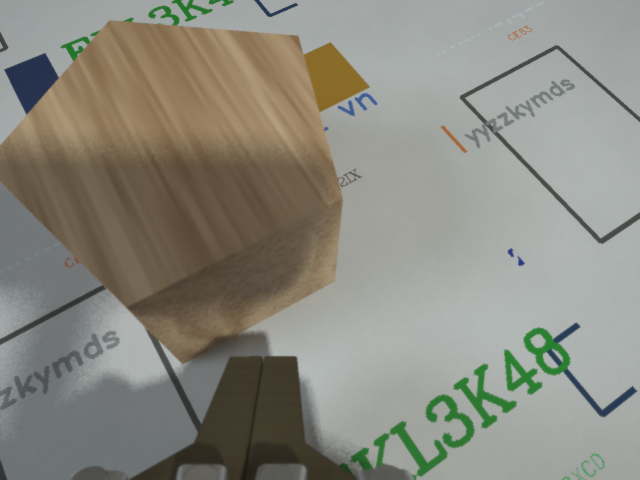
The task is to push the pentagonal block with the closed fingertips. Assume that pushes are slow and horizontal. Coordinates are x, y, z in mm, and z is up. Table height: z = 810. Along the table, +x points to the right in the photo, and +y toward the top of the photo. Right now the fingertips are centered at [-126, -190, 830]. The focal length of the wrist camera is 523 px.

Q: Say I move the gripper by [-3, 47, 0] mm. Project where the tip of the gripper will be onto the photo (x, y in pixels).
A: [263, 210]

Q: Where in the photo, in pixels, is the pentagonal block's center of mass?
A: [195, 189]

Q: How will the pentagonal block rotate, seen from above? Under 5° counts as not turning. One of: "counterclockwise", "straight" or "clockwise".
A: counterclockwise
